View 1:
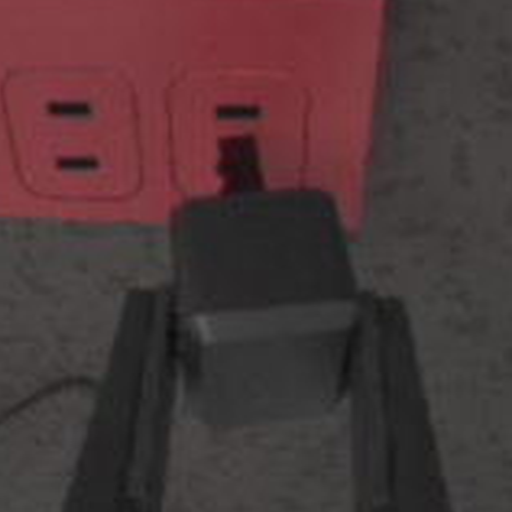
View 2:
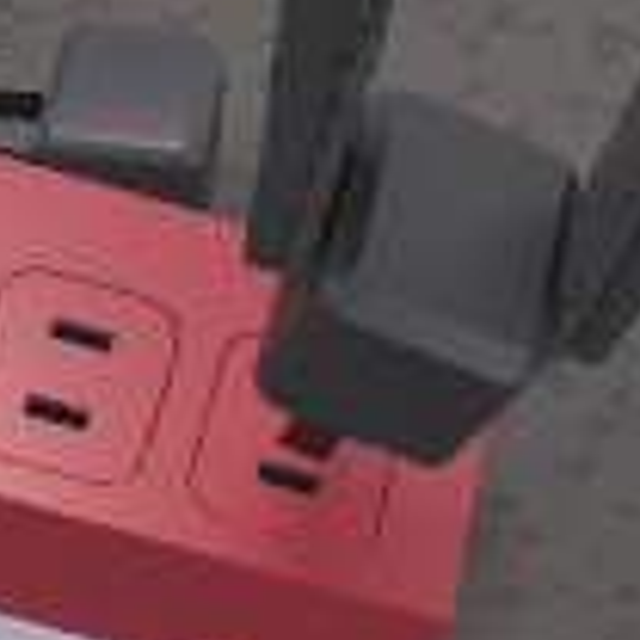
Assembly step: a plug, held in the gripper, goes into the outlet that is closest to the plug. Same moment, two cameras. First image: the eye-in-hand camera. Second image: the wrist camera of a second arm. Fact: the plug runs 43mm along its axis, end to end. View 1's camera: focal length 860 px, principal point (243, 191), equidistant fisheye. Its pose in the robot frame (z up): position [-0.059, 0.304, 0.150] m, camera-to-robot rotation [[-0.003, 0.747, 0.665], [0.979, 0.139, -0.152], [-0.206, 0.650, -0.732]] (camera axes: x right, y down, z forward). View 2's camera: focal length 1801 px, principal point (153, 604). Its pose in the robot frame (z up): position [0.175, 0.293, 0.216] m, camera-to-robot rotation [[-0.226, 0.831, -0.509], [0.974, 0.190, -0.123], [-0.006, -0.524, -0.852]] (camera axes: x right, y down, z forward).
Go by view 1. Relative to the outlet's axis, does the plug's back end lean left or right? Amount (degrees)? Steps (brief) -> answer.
Leading end at (235, 164)
30 mm back along its center line: (259, 306)
If it were straight, that would be at (225, 294)
The difference has a component of 34.6 px right
At about 6.7 px/mm, that's 34.6 / 6.7 = 5.2 mm
Its back end leans asin(5.2 / 30) = 10° that way, so its leading end points left
=> Right, 10°

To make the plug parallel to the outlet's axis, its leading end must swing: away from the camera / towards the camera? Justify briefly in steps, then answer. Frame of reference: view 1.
If it were straight, the plug would be seen about 40° from end-on
It's seen about 46° from end-on
Its back end leans 46 - 40 = 6° away from the camera, so its leading end points towards the camera
=> Away

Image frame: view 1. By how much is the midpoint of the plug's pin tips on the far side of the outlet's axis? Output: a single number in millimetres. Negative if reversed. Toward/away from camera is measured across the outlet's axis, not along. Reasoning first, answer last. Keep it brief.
View 1: leading end at (235, 164), outlet at (237, 142)
View 2: leading end at (311, 406), outlet at (299, 438)
Let g be the gap along the axis, d the offset away from view 1's camera, and s the offset to the right in view 1
s ≈ 0.0 mm
In view 1 it looks 3.8 mm out along the axis: 0.62 g + 0.78 d = 3.8
In view 2 it looks 4.2 mm out along the axis: 0.6 g - 0.8 d + 0.04 s = 4.2
Solving: g = 6.6 mm, d = -0.3 mm
=> -0.3
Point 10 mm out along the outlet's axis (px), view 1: (234, 178)
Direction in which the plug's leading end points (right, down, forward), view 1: [-0.12, -0.74, 0.67]
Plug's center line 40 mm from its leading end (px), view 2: (451, 235)
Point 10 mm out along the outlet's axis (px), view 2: (317, 391)
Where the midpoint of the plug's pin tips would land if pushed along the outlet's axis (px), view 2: (299, 436)
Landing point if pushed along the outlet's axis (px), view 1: (237, 140)
